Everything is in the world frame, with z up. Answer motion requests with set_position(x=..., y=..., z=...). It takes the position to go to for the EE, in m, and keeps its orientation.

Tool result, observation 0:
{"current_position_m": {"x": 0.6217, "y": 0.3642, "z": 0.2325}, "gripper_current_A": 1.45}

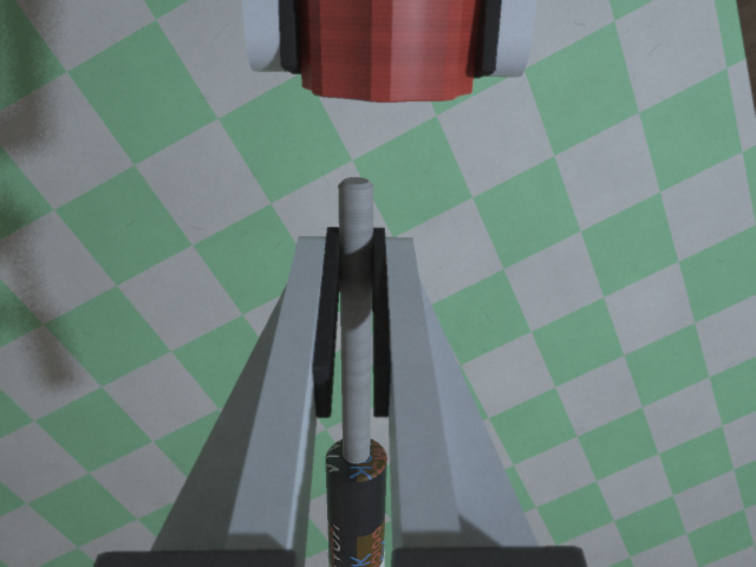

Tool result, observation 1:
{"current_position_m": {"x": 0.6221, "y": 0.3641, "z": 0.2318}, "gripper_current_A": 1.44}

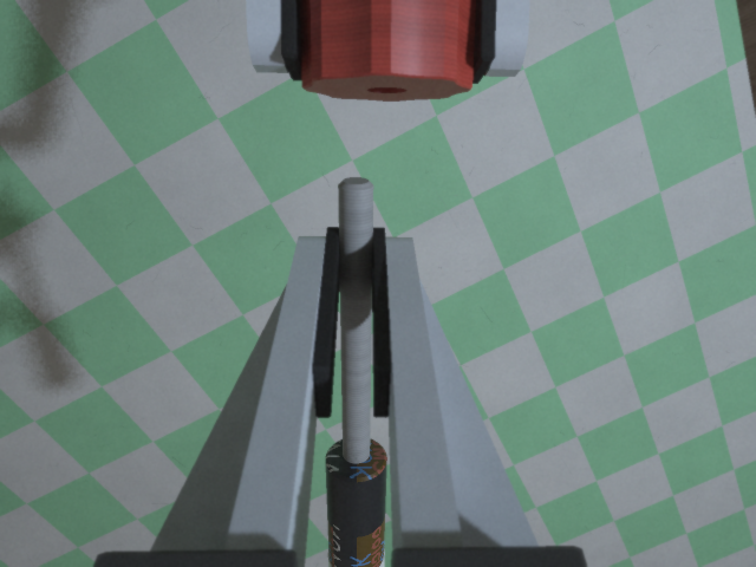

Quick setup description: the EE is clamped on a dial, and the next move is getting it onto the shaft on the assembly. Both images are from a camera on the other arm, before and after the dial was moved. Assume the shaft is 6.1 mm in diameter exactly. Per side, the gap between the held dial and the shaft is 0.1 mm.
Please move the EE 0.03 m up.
set_position(x=0.6221, y=0.3641, z=0.2618)
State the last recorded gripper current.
1.44 A
